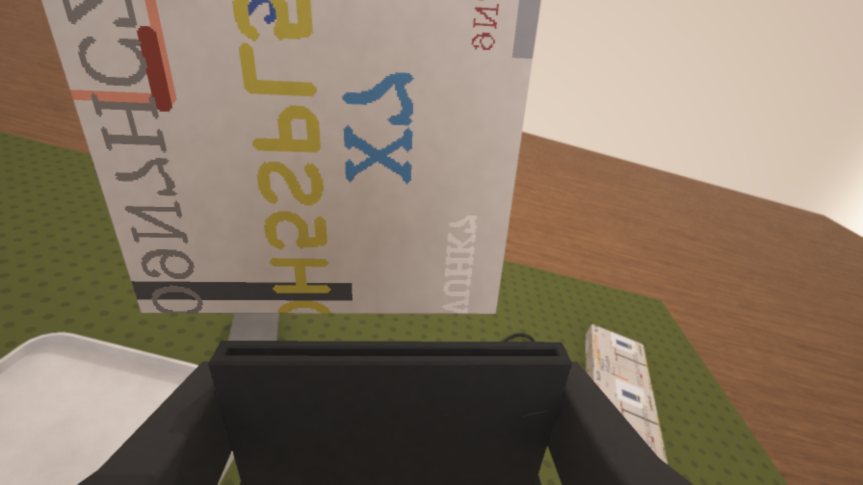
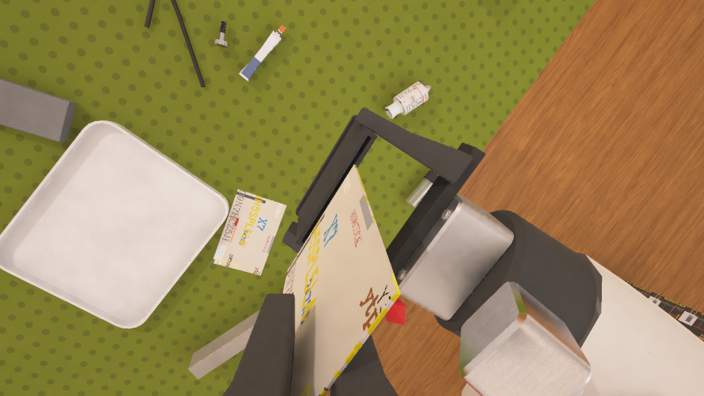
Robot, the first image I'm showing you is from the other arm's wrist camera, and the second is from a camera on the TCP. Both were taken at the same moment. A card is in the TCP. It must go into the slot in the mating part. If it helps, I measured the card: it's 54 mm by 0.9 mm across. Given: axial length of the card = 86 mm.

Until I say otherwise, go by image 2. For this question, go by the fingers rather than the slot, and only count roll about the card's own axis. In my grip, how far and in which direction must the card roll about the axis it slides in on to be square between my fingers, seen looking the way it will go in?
29° counterclockwise
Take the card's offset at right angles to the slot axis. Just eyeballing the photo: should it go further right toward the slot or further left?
It should go further right.
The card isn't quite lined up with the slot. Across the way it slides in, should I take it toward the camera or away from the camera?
toward
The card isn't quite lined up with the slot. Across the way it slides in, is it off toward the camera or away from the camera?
away
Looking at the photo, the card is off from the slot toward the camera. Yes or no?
No
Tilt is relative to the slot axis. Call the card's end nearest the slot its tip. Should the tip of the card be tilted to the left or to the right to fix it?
The tip should be tilted to the left.
